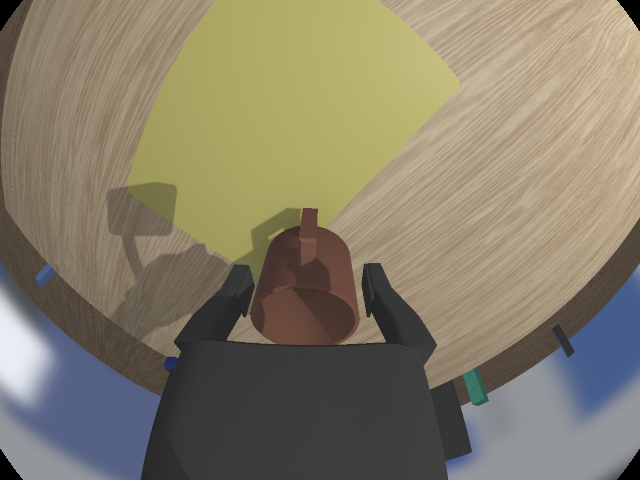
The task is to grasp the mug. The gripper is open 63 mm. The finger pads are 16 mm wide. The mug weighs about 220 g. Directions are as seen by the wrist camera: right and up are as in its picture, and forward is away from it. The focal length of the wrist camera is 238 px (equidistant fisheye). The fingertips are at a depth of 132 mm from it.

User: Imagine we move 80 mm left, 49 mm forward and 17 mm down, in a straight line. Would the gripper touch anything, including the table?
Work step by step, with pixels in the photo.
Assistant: Path of the gripper's tip: [306, 275] to [214, 284]
Height above the table: 92 mm to 62 mm
After 46 mm, a finger hits the mug at [298, 284].
Answer: Yes.
